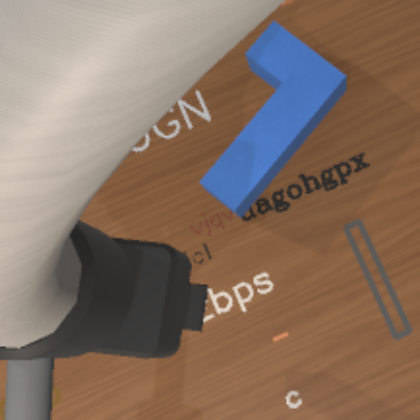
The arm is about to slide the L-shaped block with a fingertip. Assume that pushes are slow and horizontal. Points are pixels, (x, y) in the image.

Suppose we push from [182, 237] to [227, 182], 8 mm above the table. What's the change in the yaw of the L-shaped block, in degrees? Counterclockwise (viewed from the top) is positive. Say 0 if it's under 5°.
0

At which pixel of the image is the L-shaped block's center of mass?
[276, 118]
